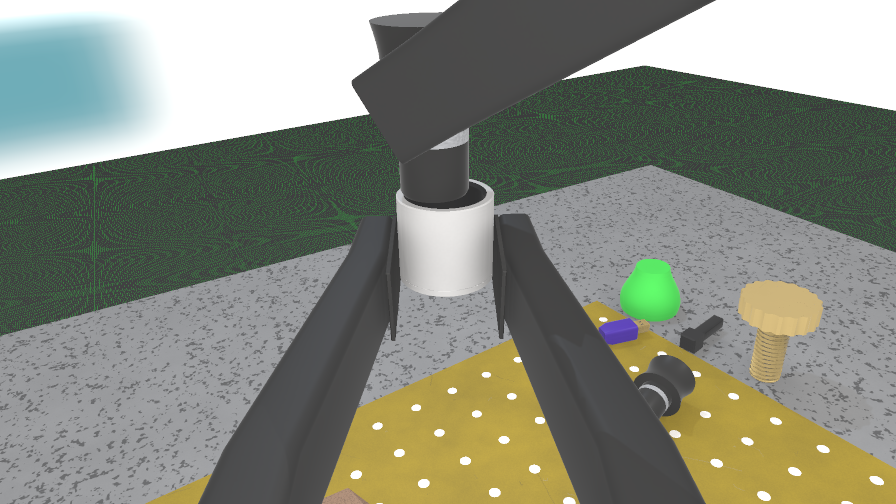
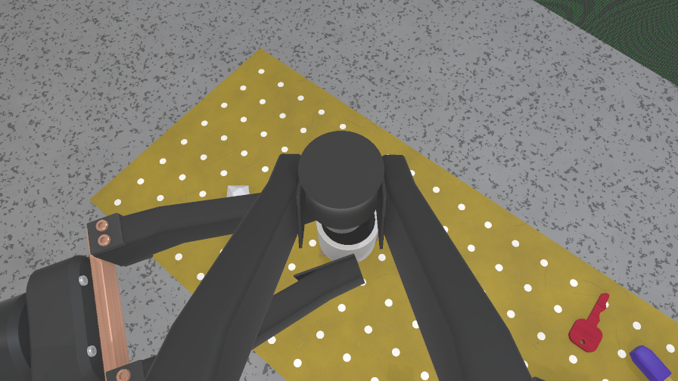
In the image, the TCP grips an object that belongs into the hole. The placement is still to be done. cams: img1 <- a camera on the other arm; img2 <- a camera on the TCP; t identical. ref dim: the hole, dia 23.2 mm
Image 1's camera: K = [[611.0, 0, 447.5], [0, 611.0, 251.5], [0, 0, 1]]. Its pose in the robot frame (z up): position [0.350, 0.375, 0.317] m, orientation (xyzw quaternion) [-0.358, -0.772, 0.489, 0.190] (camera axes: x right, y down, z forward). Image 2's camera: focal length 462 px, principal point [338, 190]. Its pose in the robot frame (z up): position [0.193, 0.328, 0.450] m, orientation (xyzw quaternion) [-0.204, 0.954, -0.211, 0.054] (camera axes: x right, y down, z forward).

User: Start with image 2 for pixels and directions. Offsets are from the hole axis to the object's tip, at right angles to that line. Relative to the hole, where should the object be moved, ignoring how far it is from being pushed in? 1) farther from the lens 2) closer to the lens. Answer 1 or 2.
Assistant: 2
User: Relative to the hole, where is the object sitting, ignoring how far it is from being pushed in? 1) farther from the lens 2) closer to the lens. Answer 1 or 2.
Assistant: 1
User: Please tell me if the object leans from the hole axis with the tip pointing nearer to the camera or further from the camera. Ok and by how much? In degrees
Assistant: 0°
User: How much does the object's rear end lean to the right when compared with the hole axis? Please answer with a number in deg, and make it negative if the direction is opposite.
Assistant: -1
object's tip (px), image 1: [434, 190]
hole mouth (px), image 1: [445, 192]
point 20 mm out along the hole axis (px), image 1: [443, 127]
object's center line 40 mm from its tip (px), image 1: [430, 50]
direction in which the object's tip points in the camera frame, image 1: [0.02, 0.89, 0.46]
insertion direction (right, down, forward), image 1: [0.01, 0.89, 0.45]
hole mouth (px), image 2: [348, 218]
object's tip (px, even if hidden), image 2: [342, 213]
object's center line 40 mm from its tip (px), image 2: [341, 177]
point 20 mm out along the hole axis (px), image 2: [348, 203]
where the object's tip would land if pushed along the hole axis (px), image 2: [342, 214]
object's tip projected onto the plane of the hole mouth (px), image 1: [434, 195]
